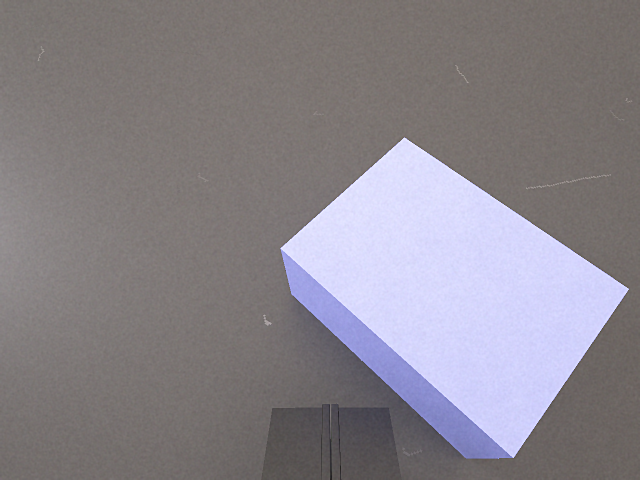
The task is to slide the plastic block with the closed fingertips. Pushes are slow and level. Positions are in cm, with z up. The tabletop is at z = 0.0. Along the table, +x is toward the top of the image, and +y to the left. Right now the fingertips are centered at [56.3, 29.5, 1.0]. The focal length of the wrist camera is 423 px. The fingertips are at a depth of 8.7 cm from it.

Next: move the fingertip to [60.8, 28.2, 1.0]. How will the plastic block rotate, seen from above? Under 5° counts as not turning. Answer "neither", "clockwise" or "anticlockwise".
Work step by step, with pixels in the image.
The push goes from [330, 431] to [380, 236].
In the image, it goes mostly up.
The center of mass is at [434, 291]. Projected to the push's height, it's at [430, 297].
The push's line passes left of the center of mass.
Pushing up, left of the center of mass, turns it clockwise.
Answer: clockwise

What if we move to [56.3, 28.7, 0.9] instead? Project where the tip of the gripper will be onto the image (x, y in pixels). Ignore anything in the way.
[370, 431]

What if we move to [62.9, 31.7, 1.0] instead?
[250, 171]
